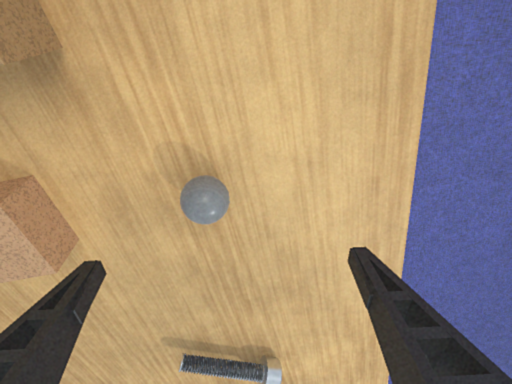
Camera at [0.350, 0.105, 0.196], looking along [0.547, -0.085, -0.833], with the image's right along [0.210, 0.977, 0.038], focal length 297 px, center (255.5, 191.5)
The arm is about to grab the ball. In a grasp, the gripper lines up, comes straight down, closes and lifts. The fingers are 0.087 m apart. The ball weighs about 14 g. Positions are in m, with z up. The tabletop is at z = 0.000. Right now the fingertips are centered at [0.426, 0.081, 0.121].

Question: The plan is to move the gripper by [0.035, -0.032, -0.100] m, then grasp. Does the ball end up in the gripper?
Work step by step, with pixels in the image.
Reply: Open fingertips: [141, 200] and [263, 194]
Their height above the table: 0.021 m
Way in: clear.
The fingers overlap it by 0.014 m from their tips.
Width at the pads: 0.033 m
Once gripped, the pads press on it about 10° from head-on.
Weight: about 14 g
Center of mass: [205, 199], 0.005 m horizontally from the middle of where it's gripped
The pads can hold that.
Answer: Yes

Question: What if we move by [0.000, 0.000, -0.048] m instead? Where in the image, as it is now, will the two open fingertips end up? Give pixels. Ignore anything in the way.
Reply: [142, 192] and [319, 183]

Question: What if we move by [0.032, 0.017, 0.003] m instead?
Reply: [180, 319] and [395, 307]
